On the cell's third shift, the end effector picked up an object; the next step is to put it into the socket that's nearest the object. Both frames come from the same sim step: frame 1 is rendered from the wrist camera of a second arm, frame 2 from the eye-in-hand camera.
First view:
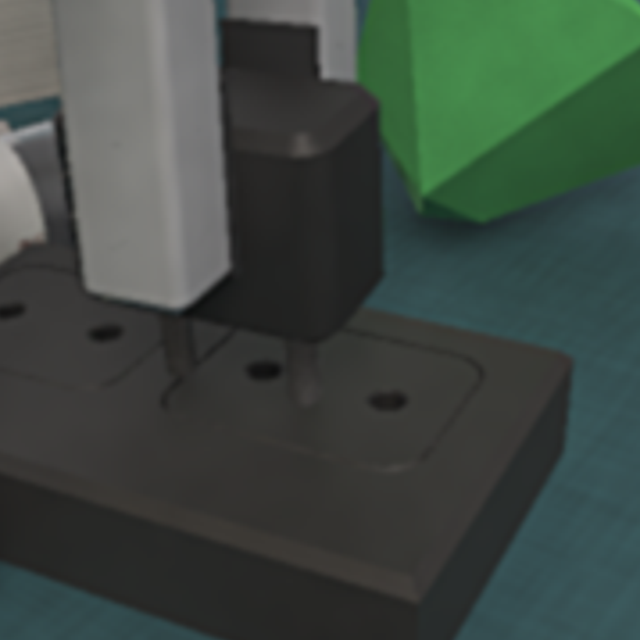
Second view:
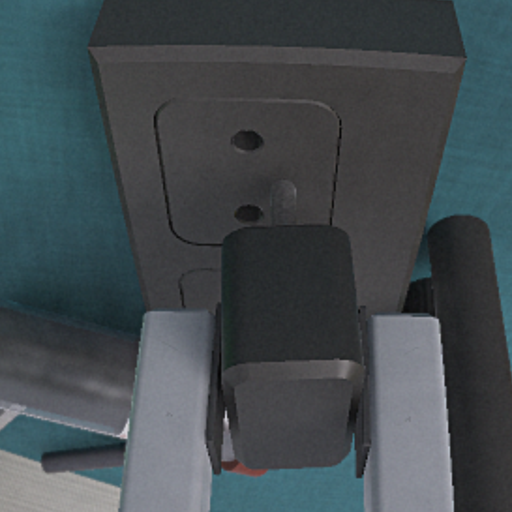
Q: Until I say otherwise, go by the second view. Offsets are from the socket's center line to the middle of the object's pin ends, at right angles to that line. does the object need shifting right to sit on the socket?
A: no
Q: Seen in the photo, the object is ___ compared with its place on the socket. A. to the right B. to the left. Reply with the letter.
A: A
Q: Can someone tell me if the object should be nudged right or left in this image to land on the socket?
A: It should be nudged left.
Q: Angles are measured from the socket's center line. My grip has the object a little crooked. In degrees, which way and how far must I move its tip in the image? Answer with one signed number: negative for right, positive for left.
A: -4°
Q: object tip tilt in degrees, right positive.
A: -4
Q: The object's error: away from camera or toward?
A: Away from the camera.
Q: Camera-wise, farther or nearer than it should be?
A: Farther
